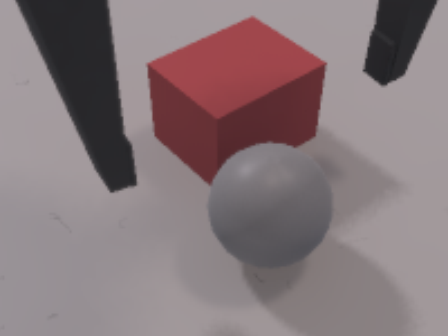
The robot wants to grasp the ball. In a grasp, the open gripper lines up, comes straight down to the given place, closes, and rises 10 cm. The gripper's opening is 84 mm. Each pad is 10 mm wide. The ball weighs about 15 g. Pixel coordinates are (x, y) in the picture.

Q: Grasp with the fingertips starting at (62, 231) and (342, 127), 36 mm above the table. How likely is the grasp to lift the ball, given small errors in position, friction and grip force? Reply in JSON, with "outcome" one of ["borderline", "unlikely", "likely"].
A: {"outcome": "unlikely"}
